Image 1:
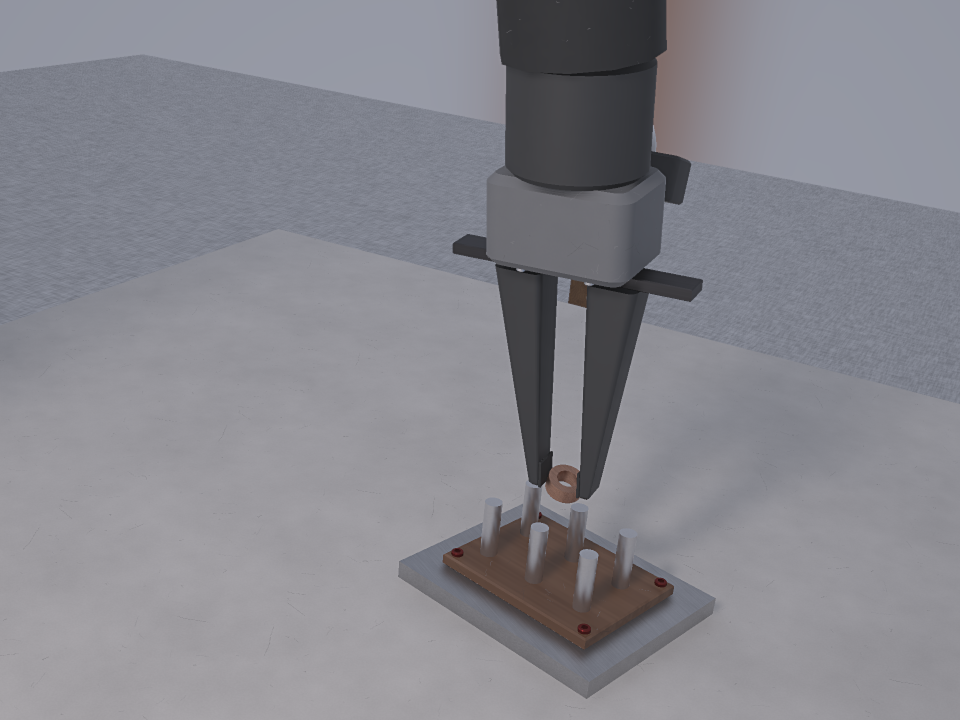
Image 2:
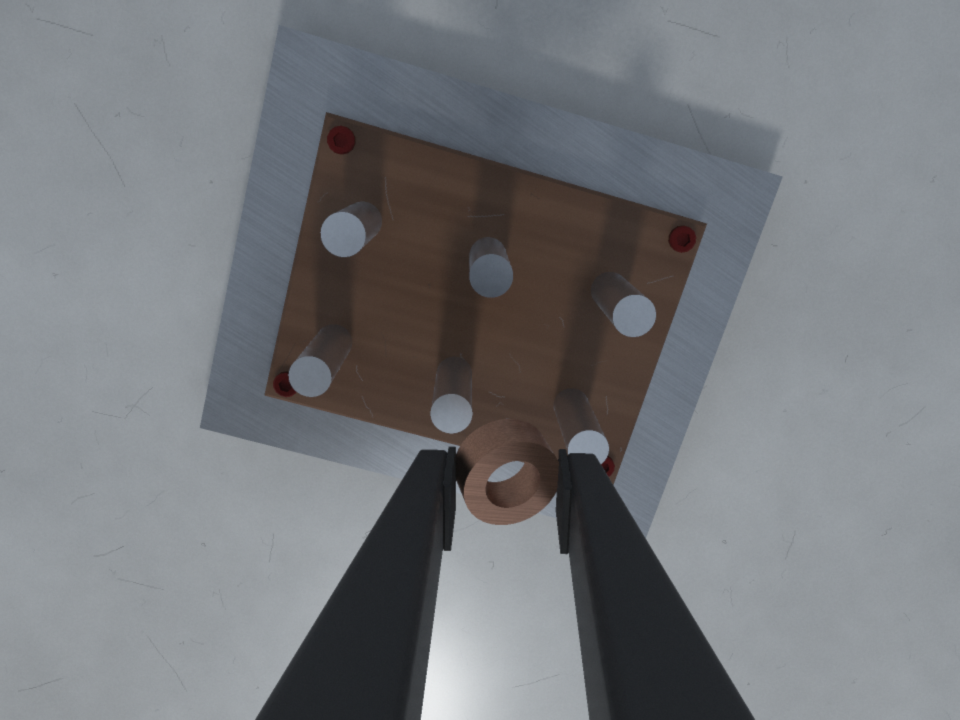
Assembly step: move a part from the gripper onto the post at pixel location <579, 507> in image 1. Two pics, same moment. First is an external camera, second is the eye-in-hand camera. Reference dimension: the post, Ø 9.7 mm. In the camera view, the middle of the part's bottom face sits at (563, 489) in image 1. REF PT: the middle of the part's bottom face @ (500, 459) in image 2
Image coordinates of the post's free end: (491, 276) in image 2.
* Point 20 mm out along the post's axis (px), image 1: (584, 475)
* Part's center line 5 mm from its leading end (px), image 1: (565, 482)
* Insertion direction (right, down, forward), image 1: [-0.09, 0.92, 0.39]
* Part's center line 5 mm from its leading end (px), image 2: (507, 474)
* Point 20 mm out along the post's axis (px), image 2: (493, 292)
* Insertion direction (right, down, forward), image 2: [-0.01, -0.27, 0.96]
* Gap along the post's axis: 26.5 mm
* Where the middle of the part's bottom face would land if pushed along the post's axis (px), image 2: (495, 414)
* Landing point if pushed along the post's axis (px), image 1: (557, 533)

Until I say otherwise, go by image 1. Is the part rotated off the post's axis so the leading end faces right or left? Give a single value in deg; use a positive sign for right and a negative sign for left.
-10

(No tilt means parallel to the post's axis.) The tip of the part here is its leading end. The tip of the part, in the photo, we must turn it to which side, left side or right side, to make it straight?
right

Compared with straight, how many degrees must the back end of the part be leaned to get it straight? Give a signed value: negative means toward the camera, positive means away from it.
+17°

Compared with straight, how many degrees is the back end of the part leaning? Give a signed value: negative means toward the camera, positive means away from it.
-17°

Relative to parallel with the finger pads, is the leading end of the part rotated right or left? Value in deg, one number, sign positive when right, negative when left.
-18

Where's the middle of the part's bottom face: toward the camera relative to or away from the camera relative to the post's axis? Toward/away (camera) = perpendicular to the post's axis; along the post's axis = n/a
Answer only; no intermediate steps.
Toward

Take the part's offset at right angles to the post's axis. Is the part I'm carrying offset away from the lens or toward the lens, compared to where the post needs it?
It's offset toward the lens.
